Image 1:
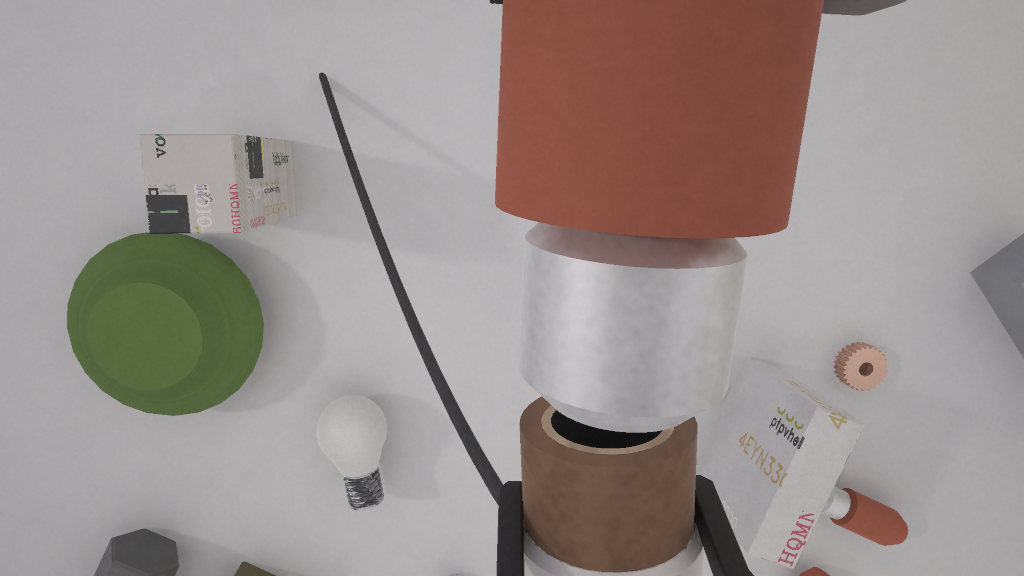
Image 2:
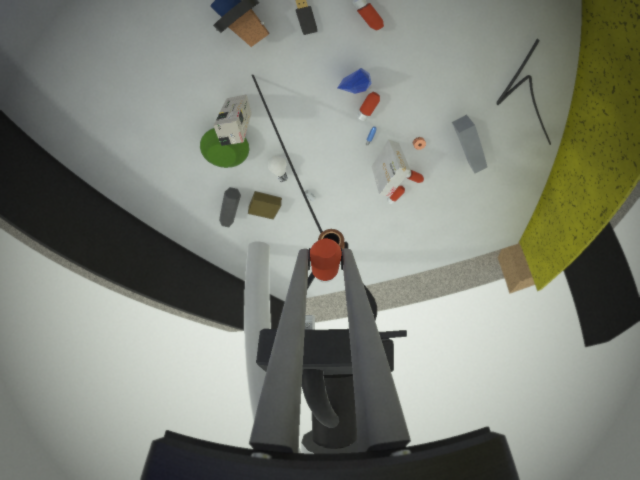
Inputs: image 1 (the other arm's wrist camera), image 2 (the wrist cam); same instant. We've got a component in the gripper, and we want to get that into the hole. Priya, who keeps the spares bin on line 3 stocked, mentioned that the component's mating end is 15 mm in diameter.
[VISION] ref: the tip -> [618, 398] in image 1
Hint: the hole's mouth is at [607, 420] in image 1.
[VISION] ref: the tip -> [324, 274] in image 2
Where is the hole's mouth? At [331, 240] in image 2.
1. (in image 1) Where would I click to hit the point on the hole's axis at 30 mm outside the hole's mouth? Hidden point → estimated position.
[606, 203]

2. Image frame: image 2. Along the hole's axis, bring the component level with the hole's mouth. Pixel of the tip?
[326, 282]

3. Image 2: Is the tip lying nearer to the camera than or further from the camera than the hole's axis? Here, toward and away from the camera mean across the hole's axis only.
nearer

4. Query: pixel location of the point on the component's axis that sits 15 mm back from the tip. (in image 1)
[637, 194]

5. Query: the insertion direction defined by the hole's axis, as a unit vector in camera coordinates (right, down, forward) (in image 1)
[0.04, 0.96, 0.28]

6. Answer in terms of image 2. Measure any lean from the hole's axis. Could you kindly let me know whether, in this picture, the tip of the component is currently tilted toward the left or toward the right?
The tip is tilted toward the left.

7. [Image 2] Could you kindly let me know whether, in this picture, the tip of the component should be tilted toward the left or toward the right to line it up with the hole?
The tip should be tilted toward the right.

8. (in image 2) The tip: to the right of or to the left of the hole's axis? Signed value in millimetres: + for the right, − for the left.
-9.6

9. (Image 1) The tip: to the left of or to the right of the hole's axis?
right

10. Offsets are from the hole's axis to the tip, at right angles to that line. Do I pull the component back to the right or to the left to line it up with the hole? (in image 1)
left
